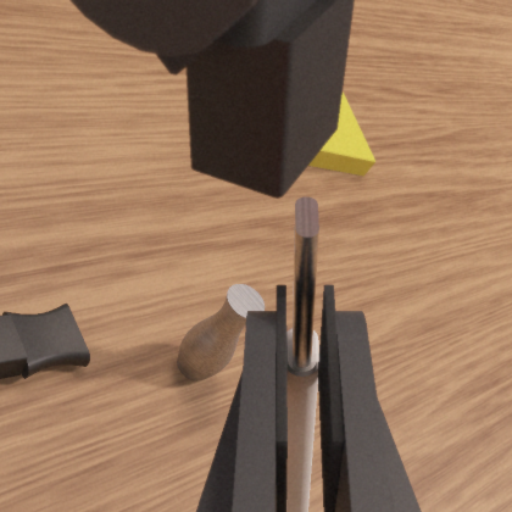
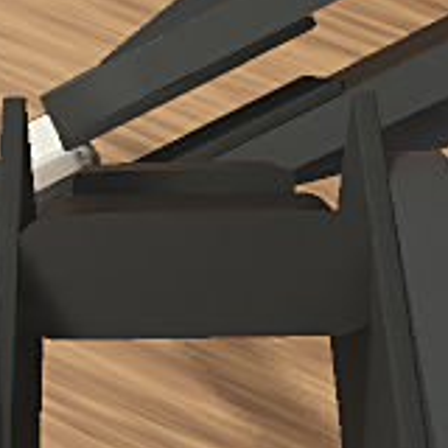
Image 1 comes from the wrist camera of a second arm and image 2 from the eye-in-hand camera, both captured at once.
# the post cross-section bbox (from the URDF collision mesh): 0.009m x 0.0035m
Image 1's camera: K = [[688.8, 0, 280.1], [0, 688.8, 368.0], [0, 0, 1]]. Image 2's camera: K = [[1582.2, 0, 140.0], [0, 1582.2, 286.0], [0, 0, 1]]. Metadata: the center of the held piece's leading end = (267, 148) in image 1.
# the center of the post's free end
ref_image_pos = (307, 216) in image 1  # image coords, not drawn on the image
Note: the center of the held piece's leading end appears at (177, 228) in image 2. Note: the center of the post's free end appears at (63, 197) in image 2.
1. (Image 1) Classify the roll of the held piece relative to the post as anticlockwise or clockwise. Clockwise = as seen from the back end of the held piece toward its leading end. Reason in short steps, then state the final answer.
Across its leading end, its midline runs from (224, 134) to (312, 162)
Matched to the post, that would run from (218, 146) to (316, 150)
So it's rolled about 26° clockwise
Answer: Clockwise
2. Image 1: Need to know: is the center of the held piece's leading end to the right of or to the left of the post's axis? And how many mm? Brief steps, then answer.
Leading end at (267, 148), post at (307, 216)
Gap along the axis ≈ 17.6 mm
Pushed straight on, it lands at (269, 254)
Its miss has a component of 37.3 px to the left
Scale that way ≈ 6.85 px/mm
Offset = 37.3 / 6.85 = 5.4 mm
Answer: 5.4 mm left
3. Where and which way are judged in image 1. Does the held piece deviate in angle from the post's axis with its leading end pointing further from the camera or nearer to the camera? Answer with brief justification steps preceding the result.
If it were straight, the held piece would be seen about 54° from end-on
It's seen about 57° from end-on
Its back end leans 57 - 54 = 3° further from the camera, so its leading end points nearer to the camera
Answer: Nearer
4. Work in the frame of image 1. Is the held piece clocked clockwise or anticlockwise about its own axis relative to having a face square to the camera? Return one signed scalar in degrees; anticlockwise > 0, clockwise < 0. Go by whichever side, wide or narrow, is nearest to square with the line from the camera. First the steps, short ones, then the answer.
Across its leading end, its midline runs from (224, 134) to (312, 162)
Square to the camera, that would run from (218, 145) to (316, 151)
So it's rolled about 25° clockwise
Answer: -25
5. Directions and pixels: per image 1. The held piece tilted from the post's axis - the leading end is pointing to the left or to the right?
Left
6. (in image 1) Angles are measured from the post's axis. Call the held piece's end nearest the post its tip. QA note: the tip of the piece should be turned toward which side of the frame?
Right
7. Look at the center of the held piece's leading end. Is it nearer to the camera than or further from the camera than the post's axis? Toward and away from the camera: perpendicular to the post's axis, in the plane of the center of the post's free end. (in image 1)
Nearer
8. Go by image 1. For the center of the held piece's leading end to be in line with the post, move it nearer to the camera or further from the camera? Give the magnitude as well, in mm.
8.1 mm further
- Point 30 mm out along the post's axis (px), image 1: (315, 13)
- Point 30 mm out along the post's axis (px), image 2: (75, 228)
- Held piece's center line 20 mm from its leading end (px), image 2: (186, 248)
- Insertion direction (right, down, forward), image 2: [-0.08, -0.14, 0.99]
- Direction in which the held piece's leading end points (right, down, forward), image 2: [-0.01, -0.11, 0.99]
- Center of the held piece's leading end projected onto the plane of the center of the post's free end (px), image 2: (159, 210)
